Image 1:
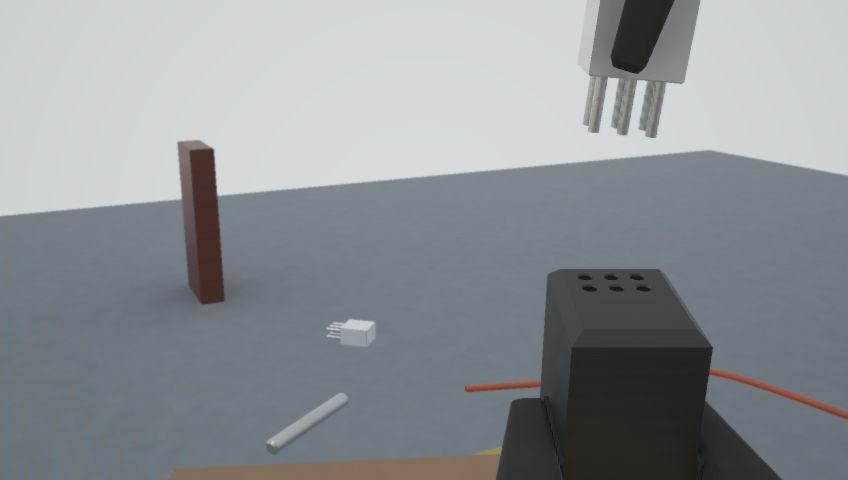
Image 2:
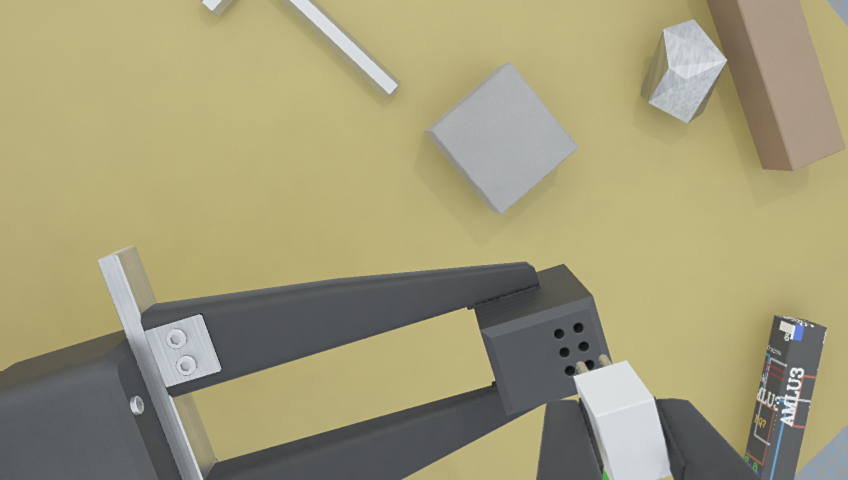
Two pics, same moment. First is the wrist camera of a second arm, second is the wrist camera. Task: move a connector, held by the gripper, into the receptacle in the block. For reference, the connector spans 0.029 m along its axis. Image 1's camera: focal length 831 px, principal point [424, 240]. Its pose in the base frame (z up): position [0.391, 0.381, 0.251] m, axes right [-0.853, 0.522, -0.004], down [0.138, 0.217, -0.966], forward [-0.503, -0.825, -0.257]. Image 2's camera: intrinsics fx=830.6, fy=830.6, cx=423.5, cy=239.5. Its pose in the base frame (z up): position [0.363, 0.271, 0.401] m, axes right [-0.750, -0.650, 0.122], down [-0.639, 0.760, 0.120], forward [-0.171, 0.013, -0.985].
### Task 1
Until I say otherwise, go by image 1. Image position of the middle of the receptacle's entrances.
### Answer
[613, 282]
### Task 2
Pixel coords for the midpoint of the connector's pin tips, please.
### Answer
[618, 130]
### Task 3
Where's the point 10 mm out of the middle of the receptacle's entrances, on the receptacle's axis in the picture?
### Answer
[618, 233]
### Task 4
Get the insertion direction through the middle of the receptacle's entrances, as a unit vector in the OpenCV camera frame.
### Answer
[0.00, 0.93, 0.37]
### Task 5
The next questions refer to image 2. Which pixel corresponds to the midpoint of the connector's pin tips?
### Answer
[597, 383]
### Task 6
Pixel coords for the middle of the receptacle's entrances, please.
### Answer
[574, 349]
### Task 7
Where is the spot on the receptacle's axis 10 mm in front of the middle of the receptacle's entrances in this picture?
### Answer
[582, 362]
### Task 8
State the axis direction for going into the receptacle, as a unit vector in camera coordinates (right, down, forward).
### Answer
[-0.01, -0.16, 0.99]
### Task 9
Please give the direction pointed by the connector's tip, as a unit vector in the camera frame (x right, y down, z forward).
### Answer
[-0.04, -0.24, 0.97]
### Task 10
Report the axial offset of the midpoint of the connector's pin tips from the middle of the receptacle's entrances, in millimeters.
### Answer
29.9 mm
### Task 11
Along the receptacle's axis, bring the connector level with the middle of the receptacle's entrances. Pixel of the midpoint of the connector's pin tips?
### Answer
[572, 343]
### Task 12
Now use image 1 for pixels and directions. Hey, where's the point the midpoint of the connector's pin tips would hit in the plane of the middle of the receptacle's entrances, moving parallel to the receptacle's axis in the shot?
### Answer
[605, 282]
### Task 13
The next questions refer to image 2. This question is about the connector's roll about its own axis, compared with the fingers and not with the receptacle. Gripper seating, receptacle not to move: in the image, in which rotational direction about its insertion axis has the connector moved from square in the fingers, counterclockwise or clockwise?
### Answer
Counterclockwise
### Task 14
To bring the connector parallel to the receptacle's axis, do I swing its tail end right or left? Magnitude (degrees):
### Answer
Left, 2 degrees
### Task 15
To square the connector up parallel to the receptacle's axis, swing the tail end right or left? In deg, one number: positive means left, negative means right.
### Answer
2
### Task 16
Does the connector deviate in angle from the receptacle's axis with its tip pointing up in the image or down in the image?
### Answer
Up
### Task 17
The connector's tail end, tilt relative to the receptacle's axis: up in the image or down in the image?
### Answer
Down
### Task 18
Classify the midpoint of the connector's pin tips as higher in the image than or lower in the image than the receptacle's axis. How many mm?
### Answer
Higher, 1.6 mm
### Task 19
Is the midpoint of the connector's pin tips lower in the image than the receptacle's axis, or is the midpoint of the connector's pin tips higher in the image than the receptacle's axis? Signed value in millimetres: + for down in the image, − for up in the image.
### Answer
-1.6
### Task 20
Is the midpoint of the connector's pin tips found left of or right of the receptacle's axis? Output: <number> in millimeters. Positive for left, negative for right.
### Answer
0.6
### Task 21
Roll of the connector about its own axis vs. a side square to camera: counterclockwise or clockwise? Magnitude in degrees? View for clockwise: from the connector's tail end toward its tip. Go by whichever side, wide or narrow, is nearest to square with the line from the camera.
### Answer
Clockwise, 14 degrees
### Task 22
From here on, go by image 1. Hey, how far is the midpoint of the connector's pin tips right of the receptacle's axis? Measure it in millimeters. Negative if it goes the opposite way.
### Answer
-1.6
